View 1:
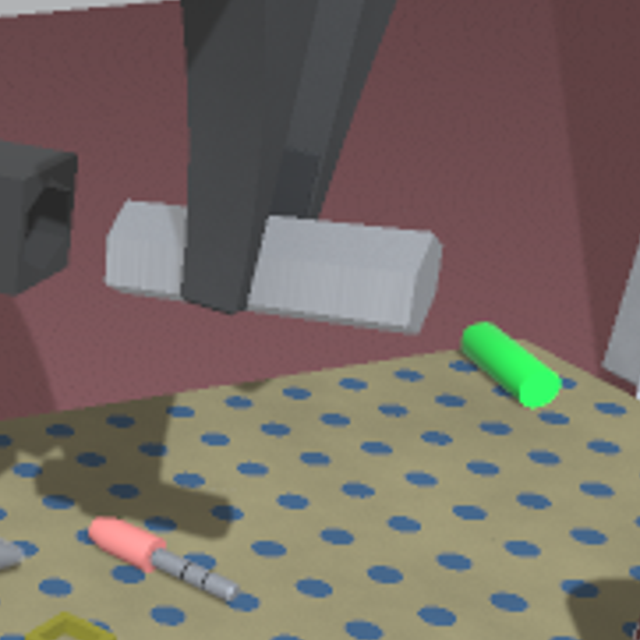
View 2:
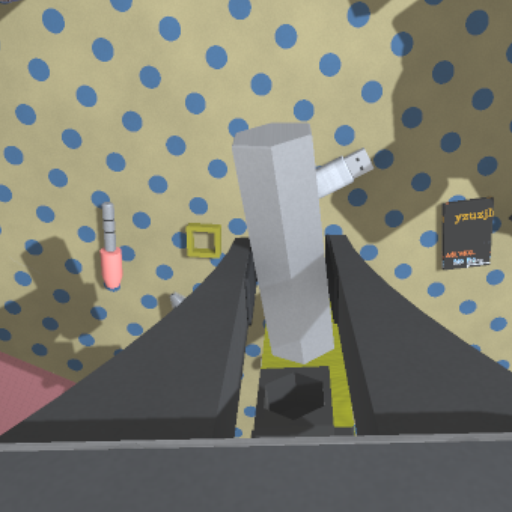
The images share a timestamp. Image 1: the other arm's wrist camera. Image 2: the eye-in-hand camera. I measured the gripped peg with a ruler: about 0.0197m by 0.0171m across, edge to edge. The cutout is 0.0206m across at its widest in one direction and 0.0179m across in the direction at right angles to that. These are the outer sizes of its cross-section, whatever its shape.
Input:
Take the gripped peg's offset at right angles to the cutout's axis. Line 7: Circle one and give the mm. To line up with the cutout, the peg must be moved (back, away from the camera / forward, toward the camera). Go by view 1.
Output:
Back, away from the camera, 3.6 mm
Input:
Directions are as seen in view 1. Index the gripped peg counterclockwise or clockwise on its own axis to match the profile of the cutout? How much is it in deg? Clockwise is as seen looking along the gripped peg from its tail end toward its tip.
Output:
2° clockwise
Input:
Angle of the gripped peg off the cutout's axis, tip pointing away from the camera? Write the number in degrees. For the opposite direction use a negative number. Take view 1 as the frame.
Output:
-2
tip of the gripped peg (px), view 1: [123, 247]
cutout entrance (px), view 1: [47, 225]
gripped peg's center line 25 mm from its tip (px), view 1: [243, 262]
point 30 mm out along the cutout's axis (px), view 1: [176, 252]
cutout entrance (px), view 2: [294, 394]
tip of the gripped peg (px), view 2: [302, 341]
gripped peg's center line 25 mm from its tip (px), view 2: [291, 266]
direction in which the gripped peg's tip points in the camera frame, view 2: [0.13, 0.84, 0.52]
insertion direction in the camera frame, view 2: [0.08, 0.88, 0.47]
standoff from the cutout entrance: 2.00 cm
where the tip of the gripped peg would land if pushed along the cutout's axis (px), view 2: [306, 394]
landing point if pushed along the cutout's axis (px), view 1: [37, 229]
